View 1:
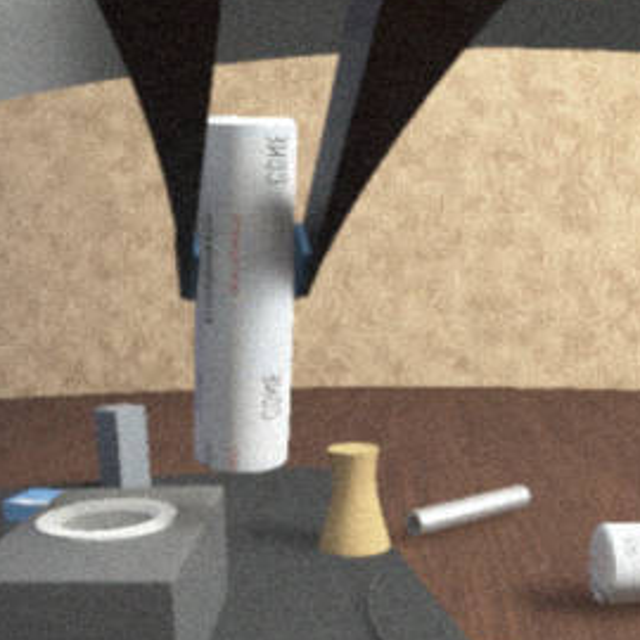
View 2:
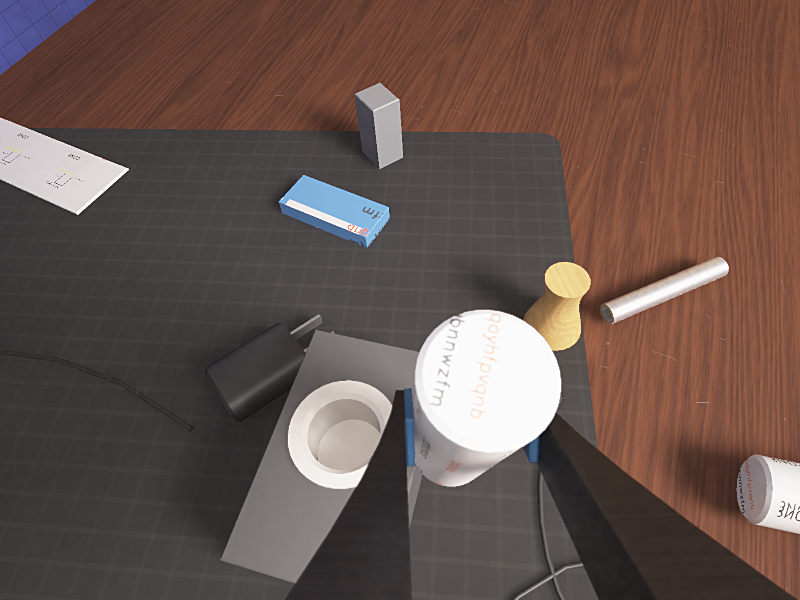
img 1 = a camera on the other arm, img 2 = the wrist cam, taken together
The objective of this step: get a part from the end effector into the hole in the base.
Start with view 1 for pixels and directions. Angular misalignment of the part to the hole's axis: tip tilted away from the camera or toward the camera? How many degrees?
away, 11°
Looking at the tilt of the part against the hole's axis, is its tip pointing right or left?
left
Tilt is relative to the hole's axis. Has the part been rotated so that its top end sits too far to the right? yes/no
yes
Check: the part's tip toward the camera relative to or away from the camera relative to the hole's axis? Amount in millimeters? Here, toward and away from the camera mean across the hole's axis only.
toward, 10 mm
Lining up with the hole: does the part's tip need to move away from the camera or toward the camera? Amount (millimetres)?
away, 10 mm
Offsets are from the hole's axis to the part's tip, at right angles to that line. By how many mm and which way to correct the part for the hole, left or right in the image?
40 mm left
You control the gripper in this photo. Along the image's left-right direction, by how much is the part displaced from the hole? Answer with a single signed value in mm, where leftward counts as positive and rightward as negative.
-40 mm
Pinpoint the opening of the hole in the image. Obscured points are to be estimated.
(106, 516)
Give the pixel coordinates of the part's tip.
(240, 458)
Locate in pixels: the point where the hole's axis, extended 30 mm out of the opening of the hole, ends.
(97, 418)
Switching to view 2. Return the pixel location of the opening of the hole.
(343, 431)
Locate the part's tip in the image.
(449, 446)
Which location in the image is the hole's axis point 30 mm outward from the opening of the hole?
(330, 399)
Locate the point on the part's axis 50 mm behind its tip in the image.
(464, 419)
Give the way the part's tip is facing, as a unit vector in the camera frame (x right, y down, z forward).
[0.01, 0.39, 0.92]
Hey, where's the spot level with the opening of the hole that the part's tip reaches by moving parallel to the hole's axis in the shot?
(448, 461)
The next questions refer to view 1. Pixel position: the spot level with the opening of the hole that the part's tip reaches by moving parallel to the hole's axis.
(243, 515)
